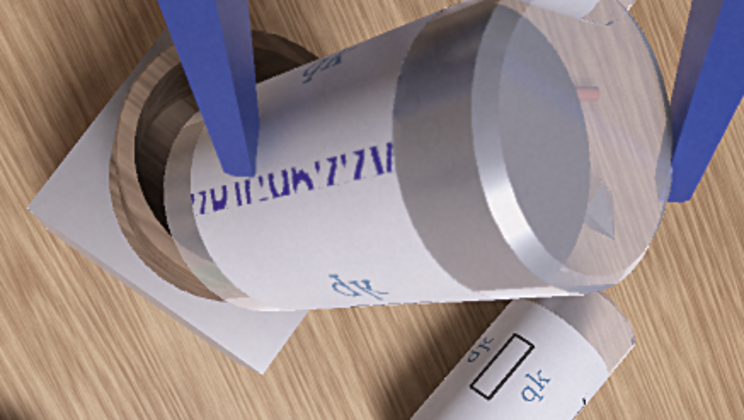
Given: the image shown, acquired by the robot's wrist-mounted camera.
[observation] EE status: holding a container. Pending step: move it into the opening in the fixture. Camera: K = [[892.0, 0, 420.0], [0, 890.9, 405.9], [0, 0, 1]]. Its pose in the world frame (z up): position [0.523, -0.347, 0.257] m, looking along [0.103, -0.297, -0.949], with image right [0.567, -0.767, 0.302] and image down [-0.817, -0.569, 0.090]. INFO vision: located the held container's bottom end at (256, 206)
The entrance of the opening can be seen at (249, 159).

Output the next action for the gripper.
Swing the container's upper end 24.8 degrees left, pivoting on its leading end. Move the container 11 mm toward the top of the picture. Then slide it straight in.
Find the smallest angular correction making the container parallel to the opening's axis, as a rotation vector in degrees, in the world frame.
[-19, -16, 0]
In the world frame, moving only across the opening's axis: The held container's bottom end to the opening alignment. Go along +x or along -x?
+x
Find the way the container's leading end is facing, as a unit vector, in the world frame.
[-0.26, 0.32, -0.91]
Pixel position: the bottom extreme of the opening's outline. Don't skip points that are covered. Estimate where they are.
(251, 270)
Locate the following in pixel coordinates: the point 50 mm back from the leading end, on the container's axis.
(452, 163)
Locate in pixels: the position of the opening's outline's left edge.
(134, 153)
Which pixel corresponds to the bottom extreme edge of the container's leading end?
(258, 300)
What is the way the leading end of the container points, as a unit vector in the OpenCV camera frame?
[-0.67, -0.05, 0.74]
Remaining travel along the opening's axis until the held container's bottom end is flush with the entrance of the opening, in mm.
Can't tell exactly when looking along the axis: about 7 to 26 mm. A side view would help.
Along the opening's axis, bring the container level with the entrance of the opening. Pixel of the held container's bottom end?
(247, 215)
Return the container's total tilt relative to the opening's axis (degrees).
24.8 degrees
